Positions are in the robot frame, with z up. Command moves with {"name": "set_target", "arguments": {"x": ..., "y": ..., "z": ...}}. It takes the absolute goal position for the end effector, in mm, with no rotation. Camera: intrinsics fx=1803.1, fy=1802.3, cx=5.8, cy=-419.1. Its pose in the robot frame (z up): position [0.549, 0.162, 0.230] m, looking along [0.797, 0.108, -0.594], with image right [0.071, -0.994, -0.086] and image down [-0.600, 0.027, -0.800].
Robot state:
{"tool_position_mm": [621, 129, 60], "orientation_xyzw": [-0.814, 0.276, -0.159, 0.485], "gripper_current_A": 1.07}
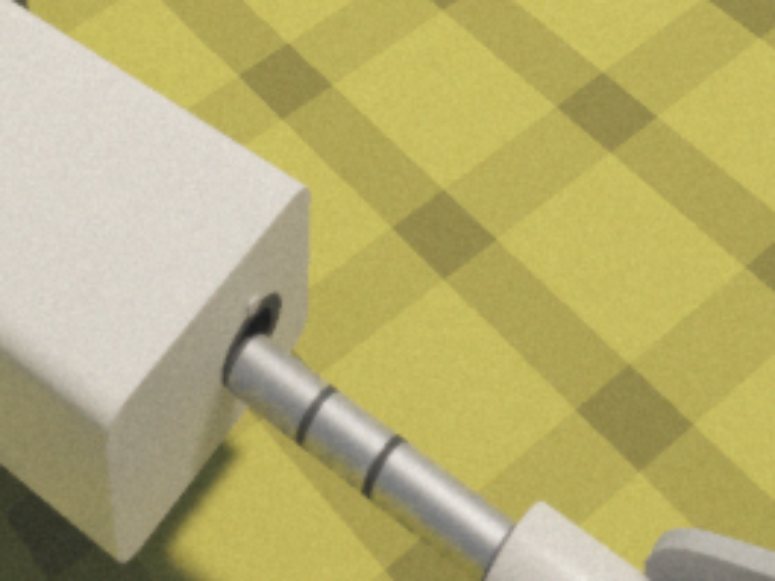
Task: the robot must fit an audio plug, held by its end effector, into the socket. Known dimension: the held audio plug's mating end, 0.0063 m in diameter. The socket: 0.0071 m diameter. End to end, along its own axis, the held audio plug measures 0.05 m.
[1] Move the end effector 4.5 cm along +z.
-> {"name": "set_target", "arguments": {"x": 621, "y": 129, "z": 105}}

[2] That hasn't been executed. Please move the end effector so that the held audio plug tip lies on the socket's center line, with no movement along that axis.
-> {"name": "set_target", "arguments": {"x": 623, "y": 128, "z": 60}}

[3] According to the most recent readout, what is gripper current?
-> 1.07 A
